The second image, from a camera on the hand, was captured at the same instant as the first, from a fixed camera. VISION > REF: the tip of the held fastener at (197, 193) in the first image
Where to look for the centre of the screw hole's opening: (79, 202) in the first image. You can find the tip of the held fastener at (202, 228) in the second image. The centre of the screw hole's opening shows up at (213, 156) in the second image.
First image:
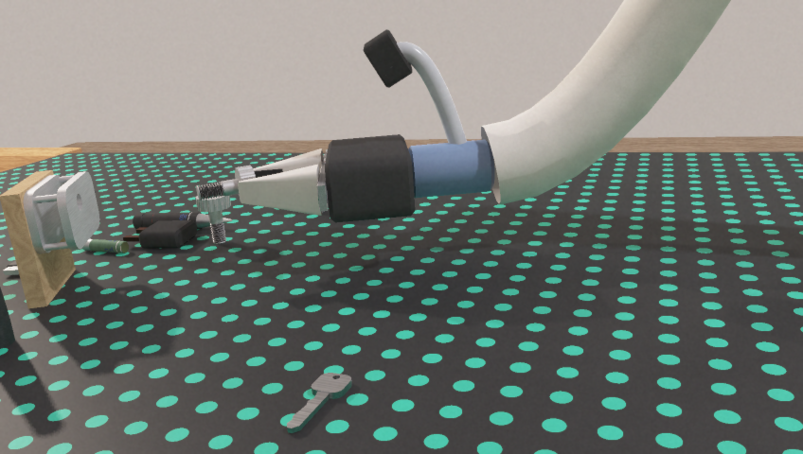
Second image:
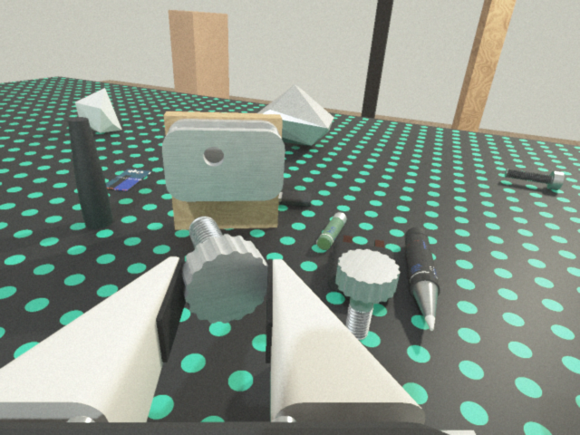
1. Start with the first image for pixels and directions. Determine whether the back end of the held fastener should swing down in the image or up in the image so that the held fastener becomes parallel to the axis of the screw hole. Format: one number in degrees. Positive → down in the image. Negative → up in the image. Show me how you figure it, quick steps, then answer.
Tip at (197, 193)
30 mm back along its center line: (237, 186)
If it were straight, that would be at (238, 188)
The difference has a component of 2.4 px up in the image
At about 1.32 px/mm, that's 2.4 / 1.32 = 1.8 mm
Its back end leans asin(1.8 / 30) = 3° that way, so its tip points down in the image
Final answer: 3
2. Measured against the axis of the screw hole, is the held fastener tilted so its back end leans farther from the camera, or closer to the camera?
Farther
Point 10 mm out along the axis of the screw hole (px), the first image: (93, 200)
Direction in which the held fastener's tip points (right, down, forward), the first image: [-0.91, 0.19, -0.36]
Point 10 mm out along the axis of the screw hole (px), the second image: (213, 162)
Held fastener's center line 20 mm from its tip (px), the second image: (214, 253)
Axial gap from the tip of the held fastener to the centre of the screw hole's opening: 85.4 mm
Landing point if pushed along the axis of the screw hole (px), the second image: (210, 160)
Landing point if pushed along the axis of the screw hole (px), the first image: (79, 206)
